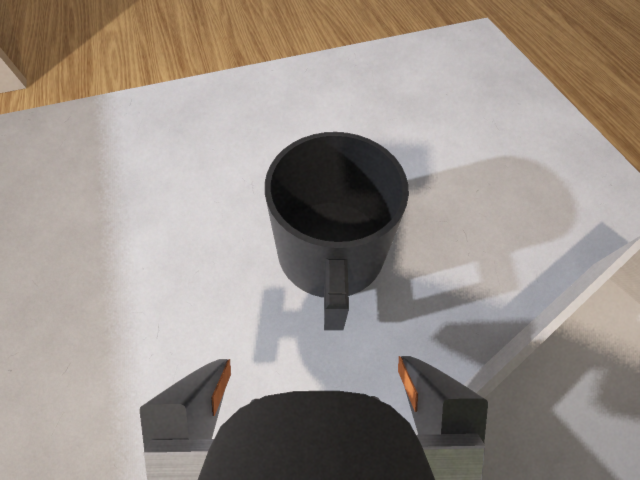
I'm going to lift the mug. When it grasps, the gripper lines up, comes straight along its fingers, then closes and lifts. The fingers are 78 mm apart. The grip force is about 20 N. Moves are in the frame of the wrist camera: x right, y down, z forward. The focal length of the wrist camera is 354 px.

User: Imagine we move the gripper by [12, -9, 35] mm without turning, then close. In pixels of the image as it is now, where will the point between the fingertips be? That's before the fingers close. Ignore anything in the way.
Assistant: [336, 327]

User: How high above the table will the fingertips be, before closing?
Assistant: 36 mm

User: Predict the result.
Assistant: A finger catches its edge, and pushes it aside.
